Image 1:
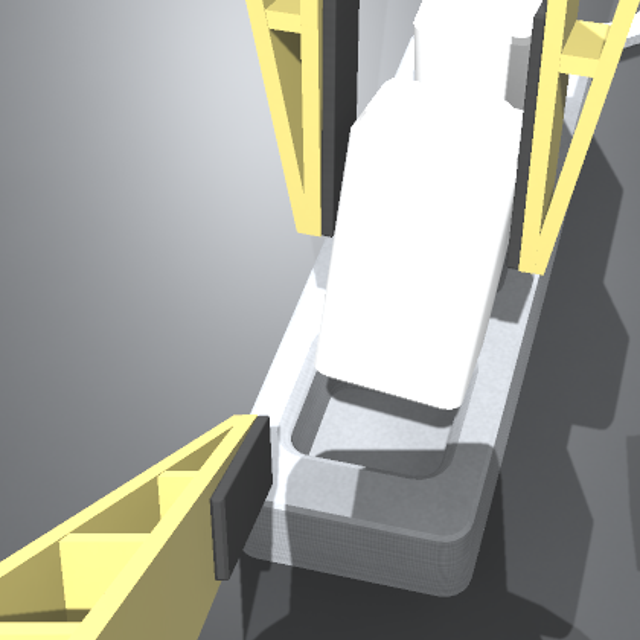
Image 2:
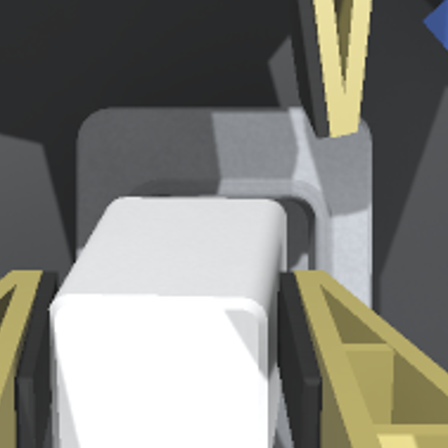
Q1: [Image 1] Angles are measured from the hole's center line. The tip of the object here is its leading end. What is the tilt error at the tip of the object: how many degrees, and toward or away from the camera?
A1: 15° toward the camera

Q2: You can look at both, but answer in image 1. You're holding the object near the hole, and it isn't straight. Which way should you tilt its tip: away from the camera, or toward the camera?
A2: away

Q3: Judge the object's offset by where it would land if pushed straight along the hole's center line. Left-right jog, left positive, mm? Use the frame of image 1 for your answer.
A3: 4 mm

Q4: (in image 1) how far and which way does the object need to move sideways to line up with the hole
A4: 4 mm left

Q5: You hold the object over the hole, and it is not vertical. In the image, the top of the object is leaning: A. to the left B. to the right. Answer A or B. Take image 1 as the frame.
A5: B

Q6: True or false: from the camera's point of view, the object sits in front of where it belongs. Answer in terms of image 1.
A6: True

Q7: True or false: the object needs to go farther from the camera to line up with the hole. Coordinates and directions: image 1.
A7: True

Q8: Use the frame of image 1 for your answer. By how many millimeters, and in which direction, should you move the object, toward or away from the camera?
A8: 2 mm away from the camera
